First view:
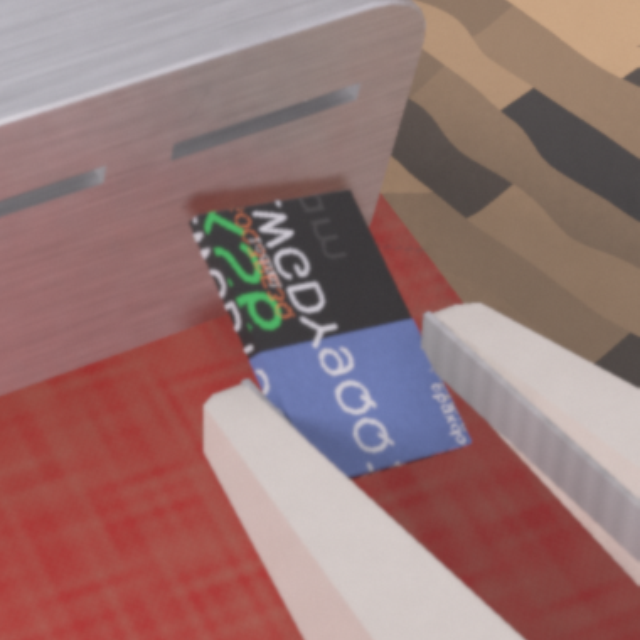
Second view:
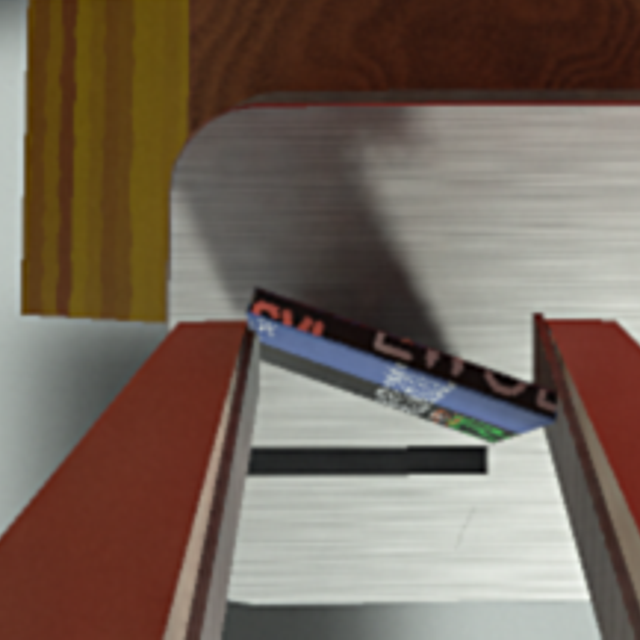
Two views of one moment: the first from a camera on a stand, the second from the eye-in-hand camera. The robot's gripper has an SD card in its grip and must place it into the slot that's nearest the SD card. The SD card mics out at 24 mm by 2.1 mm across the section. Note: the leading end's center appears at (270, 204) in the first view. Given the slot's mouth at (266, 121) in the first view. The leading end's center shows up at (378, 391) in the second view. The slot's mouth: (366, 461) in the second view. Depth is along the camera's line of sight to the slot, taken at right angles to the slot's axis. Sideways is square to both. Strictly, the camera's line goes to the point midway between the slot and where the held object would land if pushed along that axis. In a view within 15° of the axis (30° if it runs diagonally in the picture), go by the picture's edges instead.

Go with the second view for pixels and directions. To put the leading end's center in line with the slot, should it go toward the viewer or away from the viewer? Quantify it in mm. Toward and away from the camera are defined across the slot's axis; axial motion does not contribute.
8 mm away

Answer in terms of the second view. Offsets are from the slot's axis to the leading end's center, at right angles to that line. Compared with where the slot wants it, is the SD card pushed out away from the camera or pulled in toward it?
Pulled in

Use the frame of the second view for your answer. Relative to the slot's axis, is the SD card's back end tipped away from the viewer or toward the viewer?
toward

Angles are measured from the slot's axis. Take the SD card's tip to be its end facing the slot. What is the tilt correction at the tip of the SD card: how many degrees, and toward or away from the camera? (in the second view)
20° toward the camera

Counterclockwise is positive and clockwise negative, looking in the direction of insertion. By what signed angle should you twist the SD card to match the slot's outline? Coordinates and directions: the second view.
+19°

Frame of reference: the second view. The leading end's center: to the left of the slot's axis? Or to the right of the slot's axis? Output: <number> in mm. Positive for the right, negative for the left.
1

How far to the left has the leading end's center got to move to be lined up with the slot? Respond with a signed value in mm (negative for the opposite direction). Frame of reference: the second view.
1

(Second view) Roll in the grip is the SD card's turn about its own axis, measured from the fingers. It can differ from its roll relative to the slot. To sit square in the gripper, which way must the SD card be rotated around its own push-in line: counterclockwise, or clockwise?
It must be rotated counterclockwise, by 19 degrees.

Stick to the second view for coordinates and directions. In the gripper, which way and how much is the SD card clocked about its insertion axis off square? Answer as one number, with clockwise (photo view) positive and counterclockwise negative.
19°

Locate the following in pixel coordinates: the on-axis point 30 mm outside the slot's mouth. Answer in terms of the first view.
(421, 313)

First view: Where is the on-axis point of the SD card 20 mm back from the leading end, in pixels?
(345, 365)

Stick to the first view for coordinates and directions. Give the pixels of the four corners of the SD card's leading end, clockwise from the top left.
(187, 221), (198, 213), (349, 188), (338, 196)

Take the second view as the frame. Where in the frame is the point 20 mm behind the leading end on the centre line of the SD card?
(392, 369)

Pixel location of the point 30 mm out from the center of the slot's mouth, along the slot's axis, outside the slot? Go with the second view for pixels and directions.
(368, 596)

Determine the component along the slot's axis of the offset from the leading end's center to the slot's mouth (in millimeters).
5

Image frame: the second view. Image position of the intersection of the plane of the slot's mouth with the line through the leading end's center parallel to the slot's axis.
(377, 376)

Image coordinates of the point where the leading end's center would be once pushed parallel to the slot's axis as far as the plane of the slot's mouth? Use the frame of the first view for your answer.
(246, 173)

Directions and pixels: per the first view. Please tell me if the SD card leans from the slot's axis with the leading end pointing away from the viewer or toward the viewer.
toward

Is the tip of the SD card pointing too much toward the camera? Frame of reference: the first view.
Yes

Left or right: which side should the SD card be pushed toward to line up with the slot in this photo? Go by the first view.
right
